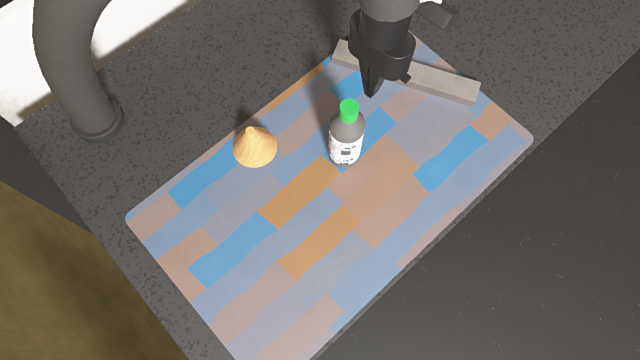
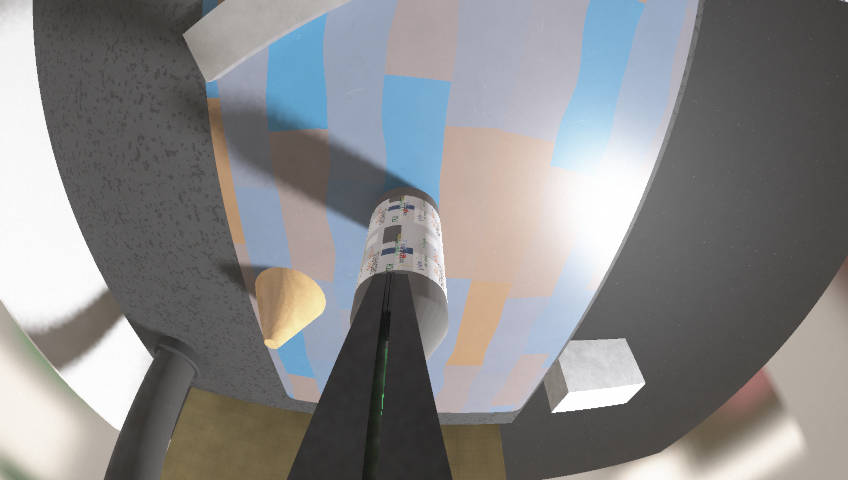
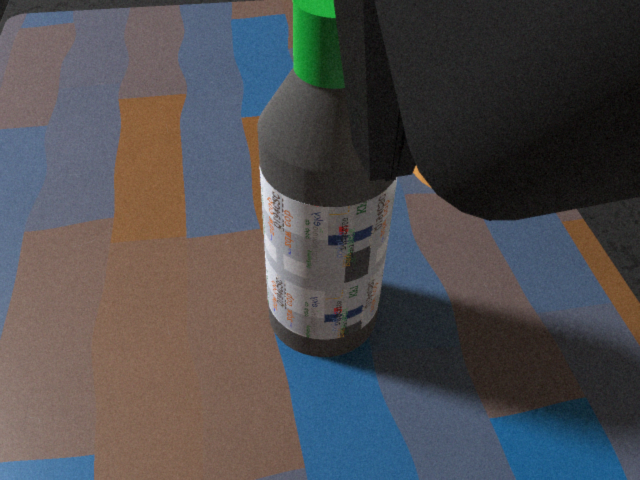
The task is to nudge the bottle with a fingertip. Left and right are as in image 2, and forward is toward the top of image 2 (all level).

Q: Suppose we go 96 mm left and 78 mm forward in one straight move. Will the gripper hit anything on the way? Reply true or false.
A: false
